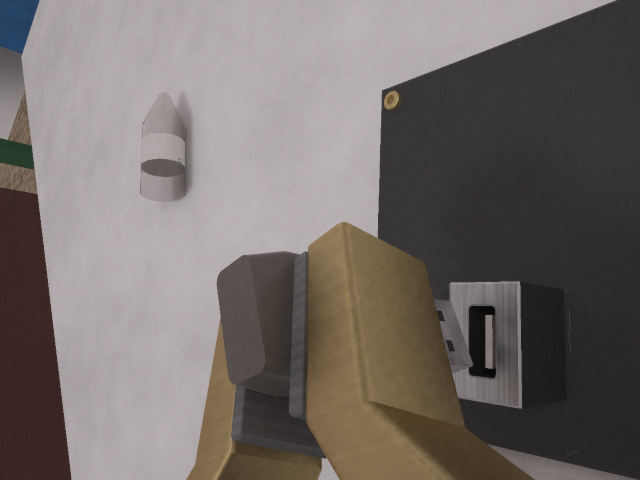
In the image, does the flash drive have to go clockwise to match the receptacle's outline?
Yes.
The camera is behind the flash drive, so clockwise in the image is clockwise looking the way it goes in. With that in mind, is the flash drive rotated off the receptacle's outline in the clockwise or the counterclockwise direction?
It's rotated off in the counterclockwise direction.
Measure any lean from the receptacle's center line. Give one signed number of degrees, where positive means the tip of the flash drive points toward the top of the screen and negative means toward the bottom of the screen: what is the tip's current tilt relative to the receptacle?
-2
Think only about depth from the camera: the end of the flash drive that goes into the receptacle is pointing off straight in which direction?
Away from the camera
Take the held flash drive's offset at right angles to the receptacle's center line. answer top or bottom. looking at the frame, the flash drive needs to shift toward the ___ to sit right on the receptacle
bottom
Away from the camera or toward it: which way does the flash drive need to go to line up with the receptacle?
toward
